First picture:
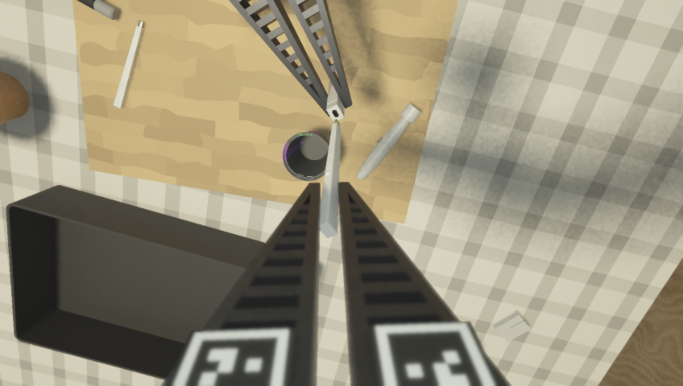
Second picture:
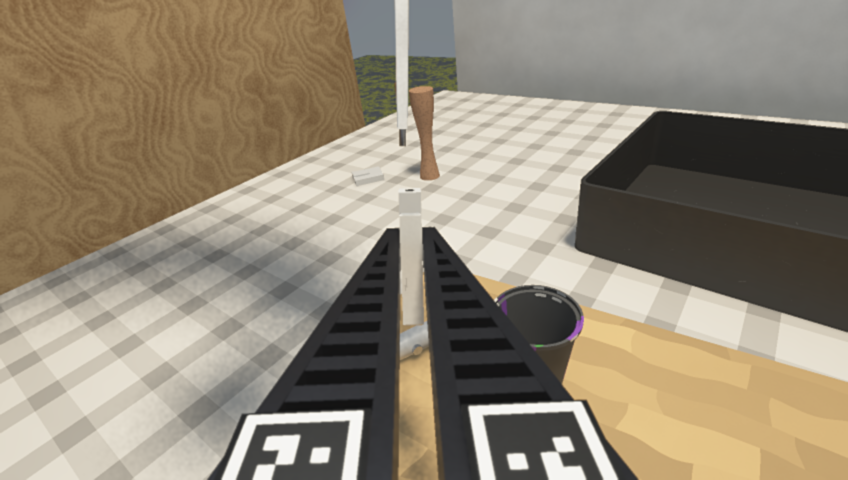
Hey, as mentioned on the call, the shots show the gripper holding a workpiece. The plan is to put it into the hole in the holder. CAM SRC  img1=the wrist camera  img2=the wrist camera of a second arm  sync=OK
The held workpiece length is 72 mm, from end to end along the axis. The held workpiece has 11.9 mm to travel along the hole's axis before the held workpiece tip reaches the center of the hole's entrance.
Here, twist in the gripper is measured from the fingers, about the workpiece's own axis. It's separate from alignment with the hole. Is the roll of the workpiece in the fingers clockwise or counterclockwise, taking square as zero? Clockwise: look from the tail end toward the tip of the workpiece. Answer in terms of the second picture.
Counterclockwise
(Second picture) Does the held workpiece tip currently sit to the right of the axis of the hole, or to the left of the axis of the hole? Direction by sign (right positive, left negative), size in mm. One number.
-2
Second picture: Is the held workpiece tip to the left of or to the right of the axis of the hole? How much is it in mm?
Left, 2 mm
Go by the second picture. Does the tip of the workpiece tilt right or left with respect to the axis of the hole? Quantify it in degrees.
Left, 2°
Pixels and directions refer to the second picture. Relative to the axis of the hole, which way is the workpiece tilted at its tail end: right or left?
Right
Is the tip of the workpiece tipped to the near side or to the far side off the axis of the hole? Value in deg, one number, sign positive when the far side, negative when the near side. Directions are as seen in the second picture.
0
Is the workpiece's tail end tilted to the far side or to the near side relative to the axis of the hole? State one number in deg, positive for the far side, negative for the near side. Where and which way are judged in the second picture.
0
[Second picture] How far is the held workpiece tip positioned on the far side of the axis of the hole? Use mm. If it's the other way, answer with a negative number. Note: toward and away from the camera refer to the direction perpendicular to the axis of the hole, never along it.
-1
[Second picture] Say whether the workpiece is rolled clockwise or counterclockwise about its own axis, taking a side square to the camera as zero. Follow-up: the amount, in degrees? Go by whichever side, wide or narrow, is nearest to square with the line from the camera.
Unclear from this view: probably between 5° clockwise and 30° counterclockwise. A closer look or another angle would help.
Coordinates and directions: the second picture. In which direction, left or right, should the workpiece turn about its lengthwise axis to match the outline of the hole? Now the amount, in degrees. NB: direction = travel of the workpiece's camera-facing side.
Unclear from this view: probably between 15° left and 20° right. A closer look or another angle would help.
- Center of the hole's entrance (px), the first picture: (335, 113)
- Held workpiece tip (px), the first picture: (337, 122)
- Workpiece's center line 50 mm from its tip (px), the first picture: (331, 187)
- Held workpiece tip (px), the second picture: (402, 146)
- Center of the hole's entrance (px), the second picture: (409, 190)
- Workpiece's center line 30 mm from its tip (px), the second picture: (401, 23)
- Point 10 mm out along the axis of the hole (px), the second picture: (408, 153)
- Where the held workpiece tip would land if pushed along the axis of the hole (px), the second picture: (404, 190)
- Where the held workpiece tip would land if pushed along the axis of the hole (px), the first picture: (337, 111)
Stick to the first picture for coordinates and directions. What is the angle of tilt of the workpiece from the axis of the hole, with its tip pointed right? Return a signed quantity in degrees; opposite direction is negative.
1
